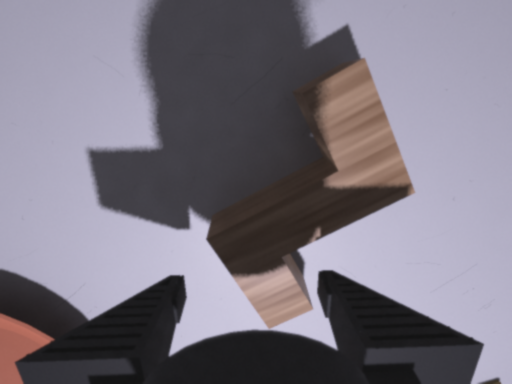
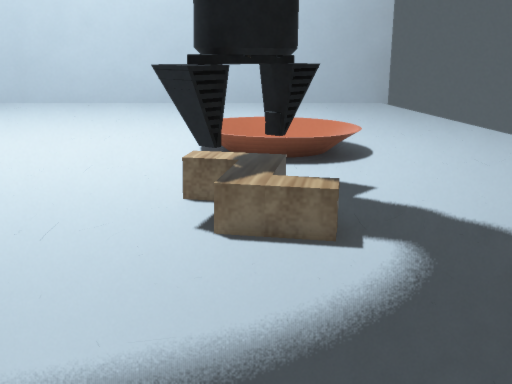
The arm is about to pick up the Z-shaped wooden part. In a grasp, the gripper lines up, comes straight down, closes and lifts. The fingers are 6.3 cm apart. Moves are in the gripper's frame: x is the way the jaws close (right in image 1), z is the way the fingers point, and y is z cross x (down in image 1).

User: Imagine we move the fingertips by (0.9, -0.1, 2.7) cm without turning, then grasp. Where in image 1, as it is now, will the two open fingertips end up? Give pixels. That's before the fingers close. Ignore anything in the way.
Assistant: (212, 253) and (323, 249)

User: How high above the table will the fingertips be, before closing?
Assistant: 1.1 cm

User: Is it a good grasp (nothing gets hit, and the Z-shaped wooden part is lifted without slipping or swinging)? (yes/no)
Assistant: yes
